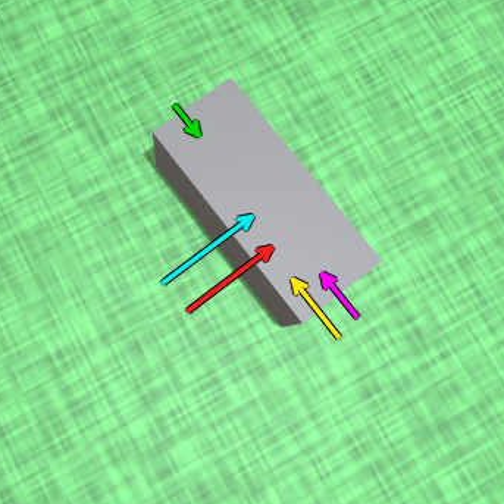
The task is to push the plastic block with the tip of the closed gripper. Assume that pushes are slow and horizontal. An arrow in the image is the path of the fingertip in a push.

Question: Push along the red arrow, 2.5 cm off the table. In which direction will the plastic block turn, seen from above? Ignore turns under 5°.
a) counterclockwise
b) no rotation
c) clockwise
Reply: a
